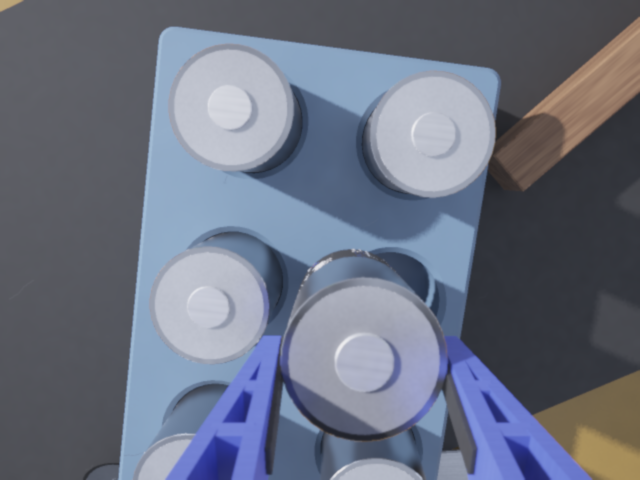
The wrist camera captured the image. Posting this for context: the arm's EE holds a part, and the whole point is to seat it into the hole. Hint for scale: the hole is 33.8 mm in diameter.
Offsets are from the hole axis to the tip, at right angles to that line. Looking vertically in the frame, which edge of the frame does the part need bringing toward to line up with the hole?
The bottom edge
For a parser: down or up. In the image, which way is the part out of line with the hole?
up
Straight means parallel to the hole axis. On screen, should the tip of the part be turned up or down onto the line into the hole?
up
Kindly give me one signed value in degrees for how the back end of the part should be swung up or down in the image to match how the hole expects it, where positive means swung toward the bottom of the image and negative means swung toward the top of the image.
+3°
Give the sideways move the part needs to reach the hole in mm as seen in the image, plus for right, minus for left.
+14 mm
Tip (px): (351, 301)
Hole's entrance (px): (390, 302)
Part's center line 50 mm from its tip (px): (360, 345)
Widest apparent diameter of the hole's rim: 100 px
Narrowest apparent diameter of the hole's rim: 97 px
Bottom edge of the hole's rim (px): (389, 350)
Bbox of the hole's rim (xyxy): [340, 252, 440, 350]
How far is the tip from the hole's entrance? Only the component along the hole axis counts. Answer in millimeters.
Can't tell exactly when looking along the axis: probably 0 to 18 mm. A look from the side would help.
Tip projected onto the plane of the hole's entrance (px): (349, 292)
